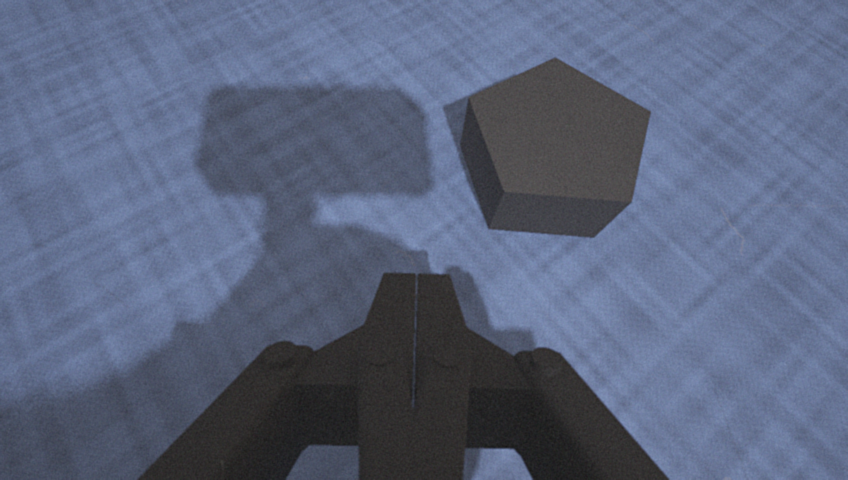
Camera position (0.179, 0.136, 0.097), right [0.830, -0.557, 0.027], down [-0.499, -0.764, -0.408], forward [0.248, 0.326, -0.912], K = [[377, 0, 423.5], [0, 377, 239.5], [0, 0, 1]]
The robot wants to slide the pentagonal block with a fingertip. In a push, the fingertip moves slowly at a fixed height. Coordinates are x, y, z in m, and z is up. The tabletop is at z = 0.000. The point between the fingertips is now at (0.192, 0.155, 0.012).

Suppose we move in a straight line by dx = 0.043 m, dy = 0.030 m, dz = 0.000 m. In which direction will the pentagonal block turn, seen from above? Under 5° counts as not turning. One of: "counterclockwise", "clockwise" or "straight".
clockwise

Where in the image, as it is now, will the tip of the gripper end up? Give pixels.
(485, 132)

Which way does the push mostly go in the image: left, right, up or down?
up

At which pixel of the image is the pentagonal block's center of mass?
(548, 152)

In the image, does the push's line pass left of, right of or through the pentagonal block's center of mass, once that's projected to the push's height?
Left of it

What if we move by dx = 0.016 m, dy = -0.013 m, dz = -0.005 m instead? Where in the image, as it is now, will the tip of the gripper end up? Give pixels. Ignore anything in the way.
(498, 312)

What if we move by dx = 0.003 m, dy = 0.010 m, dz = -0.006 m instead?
(404, 267)
